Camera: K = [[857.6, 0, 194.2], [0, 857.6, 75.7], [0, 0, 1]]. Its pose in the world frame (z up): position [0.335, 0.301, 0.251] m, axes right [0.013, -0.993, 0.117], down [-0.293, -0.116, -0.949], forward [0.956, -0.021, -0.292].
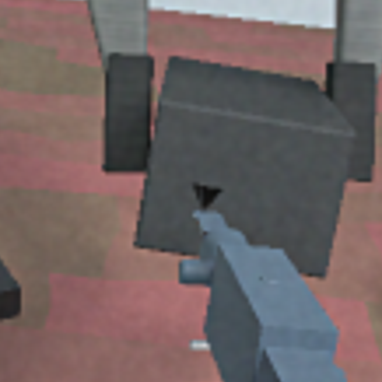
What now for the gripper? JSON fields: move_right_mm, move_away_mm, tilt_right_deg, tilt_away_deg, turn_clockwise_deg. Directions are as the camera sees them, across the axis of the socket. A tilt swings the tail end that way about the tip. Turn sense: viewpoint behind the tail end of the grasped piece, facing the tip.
{"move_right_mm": 0.2, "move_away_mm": -1.1, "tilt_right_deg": -10, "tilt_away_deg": -2, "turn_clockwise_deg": 0}

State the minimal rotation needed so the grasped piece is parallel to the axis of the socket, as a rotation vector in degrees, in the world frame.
[-1, 1, -10]

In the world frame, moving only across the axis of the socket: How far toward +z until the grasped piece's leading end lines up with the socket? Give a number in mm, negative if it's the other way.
+1.1

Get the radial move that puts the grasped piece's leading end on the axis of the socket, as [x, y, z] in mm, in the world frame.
[0.2, 0.0, 1.1]

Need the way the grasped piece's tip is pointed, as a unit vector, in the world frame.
[0.98, 0.17, -0.12]

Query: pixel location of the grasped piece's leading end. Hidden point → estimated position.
[205, 218]

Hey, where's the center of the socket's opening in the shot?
[206, 195]

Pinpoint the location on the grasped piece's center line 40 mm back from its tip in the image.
[276, 355]

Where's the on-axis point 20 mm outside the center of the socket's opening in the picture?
[206, 240]

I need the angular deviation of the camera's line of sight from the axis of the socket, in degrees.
17°

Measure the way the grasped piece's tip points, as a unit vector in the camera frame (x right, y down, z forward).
[-0.17, -0.19, 0.97]

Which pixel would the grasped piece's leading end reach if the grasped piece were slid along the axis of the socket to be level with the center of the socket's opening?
[204, 202]

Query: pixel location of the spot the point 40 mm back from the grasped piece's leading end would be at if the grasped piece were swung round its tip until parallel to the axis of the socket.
[207, 346]
